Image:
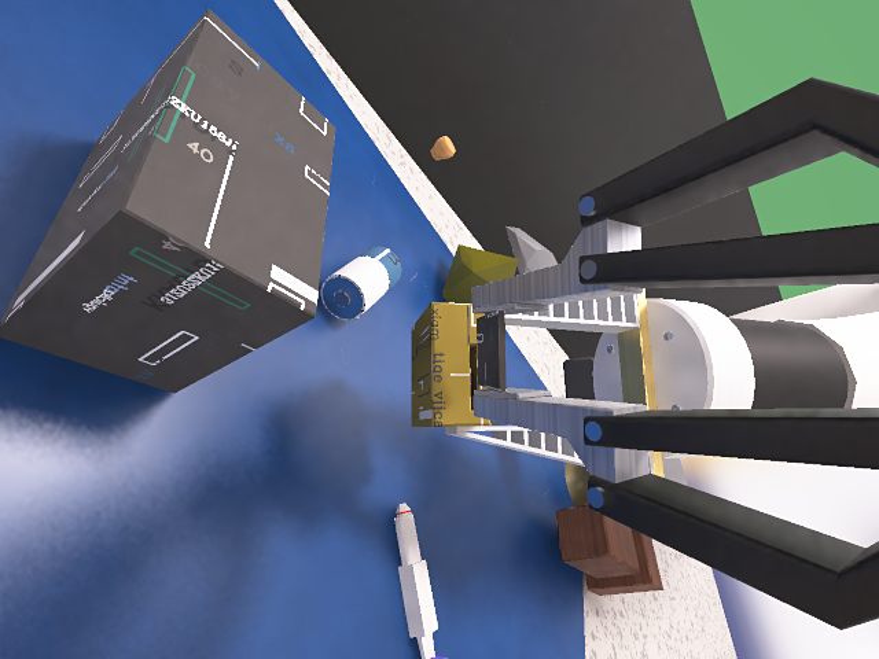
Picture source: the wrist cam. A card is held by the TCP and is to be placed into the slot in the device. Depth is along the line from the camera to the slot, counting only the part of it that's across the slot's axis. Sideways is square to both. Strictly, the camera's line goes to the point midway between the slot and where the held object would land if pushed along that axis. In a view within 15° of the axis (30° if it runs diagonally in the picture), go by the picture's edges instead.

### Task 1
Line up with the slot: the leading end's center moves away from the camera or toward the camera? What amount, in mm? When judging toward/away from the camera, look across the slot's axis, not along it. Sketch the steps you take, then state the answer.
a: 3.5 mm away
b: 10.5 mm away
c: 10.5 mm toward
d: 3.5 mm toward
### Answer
Leading end at (479, 351), slot at (474, 377)
Gap along the axis ≈ 8.3 mm
Pushed straight in, it lands at (473, 354)
Its miss has a component of 8.7 px away from the camera
Scale that way ≈ 2.52 px/mm
Offset = 8.7 / 2.52 = 3.5 mm
Answer: d

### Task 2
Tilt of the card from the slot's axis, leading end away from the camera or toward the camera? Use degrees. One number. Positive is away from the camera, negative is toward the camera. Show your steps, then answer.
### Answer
If it were straight, the card would be seen about 19° from end-on
It's seen about 12° from end-on
Its back end leans 19 - 12 = 7° toward the camera, so its leading end points away from the camera
Answer: 7

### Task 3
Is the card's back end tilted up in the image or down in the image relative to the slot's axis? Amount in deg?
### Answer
Down, 6°
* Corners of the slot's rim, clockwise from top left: (469, 344), (476, 345), (478, 410), (471, 410)
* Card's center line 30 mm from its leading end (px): (500, 351)
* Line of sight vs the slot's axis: 17°
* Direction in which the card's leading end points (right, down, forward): [-0.12, 0.05, 0.99]
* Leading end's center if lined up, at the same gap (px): (480, 374)
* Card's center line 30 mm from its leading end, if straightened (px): (508, 335)
